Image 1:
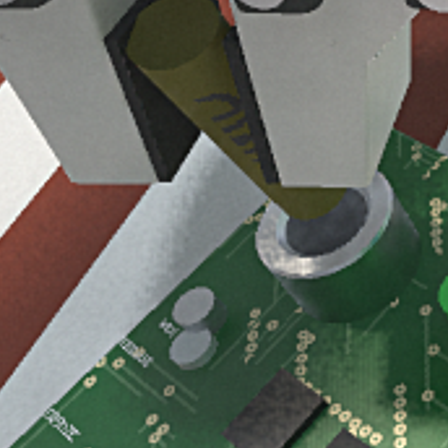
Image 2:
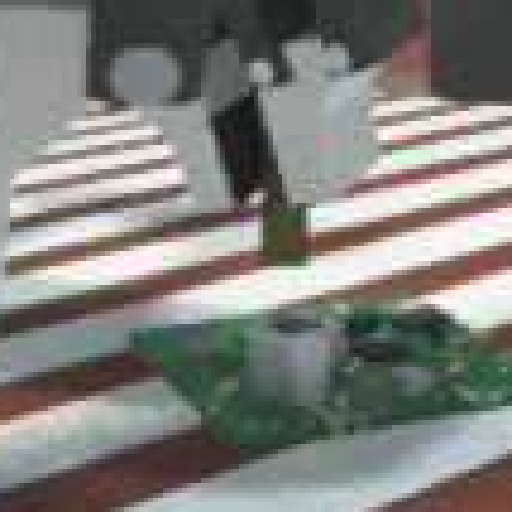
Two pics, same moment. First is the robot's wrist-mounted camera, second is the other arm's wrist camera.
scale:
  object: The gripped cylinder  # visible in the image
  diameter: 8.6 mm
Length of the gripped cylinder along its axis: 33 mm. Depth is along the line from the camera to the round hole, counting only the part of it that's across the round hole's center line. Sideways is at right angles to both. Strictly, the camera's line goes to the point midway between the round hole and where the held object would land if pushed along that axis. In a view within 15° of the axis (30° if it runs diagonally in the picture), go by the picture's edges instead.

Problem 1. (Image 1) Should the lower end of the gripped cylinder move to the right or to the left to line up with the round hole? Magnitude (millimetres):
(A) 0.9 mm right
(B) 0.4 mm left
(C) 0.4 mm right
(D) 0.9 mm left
D

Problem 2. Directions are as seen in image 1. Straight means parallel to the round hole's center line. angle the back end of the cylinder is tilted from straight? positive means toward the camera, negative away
+11°

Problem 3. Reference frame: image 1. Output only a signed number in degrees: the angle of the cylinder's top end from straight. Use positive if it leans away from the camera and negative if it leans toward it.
-11

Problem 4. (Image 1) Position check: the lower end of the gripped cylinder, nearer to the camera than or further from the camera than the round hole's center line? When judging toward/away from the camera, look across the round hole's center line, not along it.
Nearer

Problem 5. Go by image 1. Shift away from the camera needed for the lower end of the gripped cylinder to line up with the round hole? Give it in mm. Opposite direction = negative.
4.0
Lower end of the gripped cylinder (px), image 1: (312, 186)
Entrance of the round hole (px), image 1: (323, 216)
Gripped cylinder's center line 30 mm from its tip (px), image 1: (189, 50)
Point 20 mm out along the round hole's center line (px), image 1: (253, 117)
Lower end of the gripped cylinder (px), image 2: (284, 266)
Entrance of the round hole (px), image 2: (293, 322)
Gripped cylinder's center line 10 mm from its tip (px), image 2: (285, 212)
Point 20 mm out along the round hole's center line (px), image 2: (289, 216)
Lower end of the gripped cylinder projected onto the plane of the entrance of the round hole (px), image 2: (286, 315)
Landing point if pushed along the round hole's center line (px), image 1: (343, 230)

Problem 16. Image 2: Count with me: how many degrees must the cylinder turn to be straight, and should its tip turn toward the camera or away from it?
11 degrees, away from the camera.

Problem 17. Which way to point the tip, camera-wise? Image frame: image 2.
Away from the camera.
